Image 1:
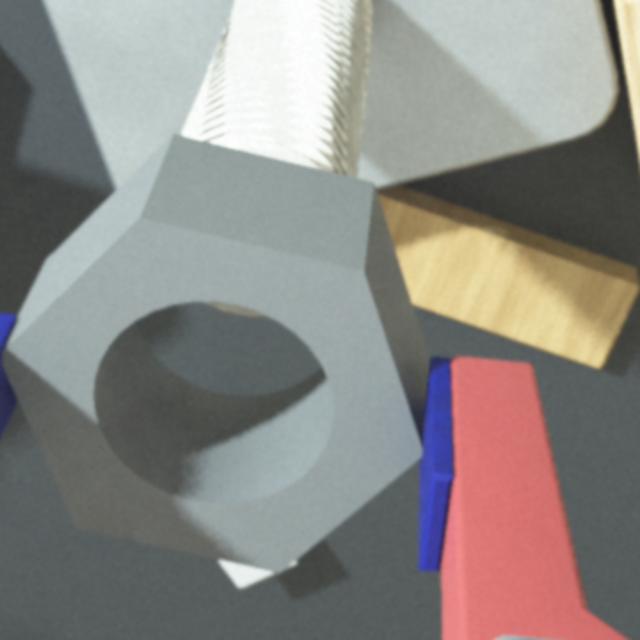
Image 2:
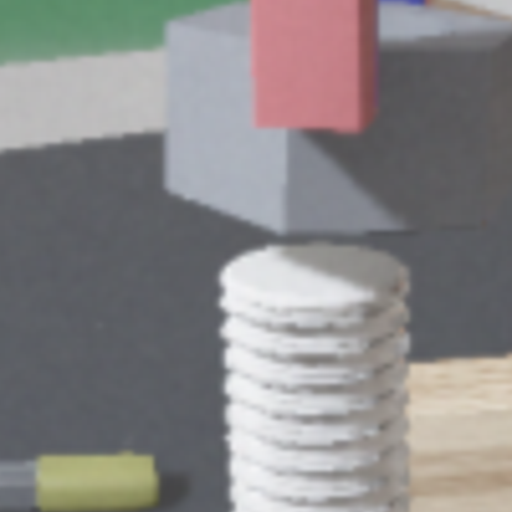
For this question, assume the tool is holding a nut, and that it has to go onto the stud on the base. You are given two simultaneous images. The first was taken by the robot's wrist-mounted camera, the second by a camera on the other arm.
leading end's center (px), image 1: (238, 304)
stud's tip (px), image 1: (251, 232)
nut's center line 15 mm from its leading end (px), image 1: (220, 376)
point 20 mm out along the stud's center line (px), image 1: (232, 311)
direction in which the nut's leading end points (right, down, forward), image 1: [0.04, -0.43, 0.90]
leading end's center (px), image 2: (347, 187)
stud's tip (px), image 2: (315, 268)
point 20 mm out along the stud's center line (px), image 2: (312, 110)
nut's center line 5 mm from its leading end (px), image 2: (348, 148)
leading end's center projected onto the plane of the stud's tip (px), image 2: (348, 269)
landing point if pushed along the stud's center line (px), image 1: (248, 264)
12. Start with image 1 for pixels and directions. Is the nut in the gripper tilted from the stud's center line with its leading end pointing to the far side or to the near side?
near side
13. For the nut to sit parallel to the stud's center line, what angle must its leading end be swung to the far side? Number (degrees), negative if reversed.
3
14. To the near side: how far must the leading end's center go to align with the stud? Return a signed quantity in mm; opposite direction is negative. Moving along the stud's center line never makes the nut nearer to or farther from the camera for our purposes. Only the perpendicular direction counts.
4.2
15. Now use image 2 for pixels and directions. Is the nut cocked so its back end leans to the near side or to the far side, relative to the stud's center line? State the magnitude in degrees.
1° to the near side
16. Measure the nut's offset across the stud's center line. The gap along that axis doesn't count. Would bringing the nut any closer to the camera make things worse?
Yes
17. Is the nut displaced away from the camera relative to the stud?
No
